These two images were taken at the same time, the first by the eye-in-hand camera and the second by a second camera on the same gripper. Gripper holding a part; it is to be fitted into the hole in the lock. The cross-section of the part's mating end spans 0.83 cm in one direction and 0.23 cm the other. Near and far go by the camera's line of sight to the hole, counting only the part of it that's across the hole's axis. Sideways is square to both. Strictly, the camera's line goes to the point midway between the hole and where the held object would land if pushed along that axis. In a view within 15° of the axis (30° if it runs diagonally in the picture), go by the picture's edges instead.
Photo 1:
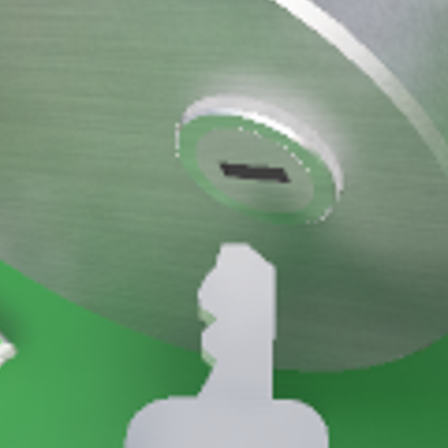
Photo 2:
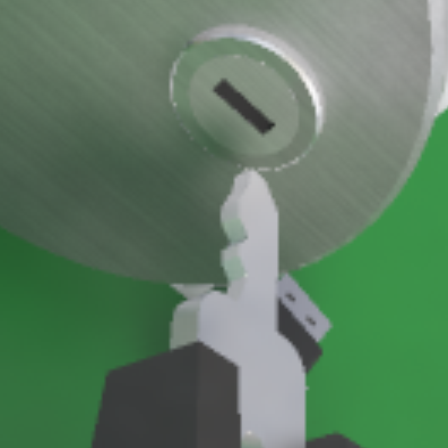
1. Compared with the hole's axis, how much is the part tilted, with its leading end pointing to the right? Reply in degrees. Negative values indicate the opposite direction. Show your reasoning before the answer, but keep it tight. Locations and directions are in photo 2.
Leading end at [250, 178]
20 mm back along its center line: [244, 331]
If it were straight, that would be at [188, 297]
The difference has a component of 66.1 px to the right
At about 9.8 px/mm, that's 66.1 / 9.8 = 6.7 mm
Its rear end leans asin(6.7 / 20) = 20° that way, so its leading end points to the left
Final answer: -20

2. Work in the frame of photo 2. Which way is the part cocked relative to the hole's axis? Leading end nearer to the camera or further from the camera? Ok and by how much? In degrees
nearer, 6 degrees

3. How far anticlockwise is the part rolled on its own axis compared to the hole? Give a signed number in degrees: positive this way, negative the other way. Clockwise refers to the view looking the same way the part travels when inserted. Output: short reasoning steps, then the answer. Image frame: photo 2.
Across its leading end, its midline runs from [242, 181] to [258, 174]
Matched to the hole, that would run from [244, 183] to [256, 173]
So it's rolled about 19° clockwise
Final answer: -19
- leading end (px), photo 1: [234, 250]
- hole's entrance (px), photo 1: [254, 172]
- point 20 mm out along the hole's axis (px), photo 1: [187, 318]
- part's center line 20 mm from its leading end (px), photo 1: [229, 417]
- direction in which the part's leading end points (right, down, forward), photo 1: [-0.02, -0.87, 0.50]
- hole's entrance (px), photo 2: [243, 107]
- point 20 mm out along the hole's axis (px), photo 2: [186, 207]
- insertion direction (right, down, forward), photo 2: [0.24, -0.70, 0.67]
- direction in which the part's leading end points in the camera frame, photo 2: [-0.02, -0.87, 0.50]
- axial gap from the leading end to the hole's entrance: 12.8 mm
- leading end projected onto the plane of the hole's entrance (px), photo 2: [282, 115]
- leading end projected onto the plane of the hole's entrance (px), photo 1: [277, 156]

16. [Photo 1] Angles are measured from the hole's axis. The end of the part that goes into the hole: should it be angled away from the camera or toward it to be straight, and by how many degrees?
Toward the camera, 11°
